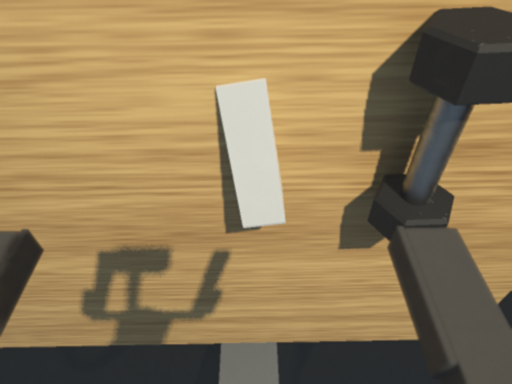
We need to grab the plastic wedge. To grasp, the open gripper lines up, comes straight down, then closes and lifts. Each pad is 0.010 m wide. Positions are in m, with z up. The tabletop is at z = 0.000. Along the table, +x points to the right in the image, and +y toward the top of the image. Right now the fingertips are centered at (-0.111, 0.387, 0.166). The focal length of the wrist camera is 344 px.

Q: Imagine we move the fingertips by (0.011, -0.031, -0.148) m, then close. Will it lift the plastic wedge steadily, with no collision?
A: No.

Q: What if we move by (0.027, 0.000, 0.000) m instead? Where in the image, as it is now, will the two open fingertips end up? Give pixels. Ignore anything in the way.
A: (135, 237) and (486, 235)

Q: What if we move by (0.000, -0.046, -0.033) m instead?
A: (117, 241) and (340, 239)

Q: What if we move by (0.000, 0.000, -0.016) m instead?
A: (59, 196) and (375, 194)
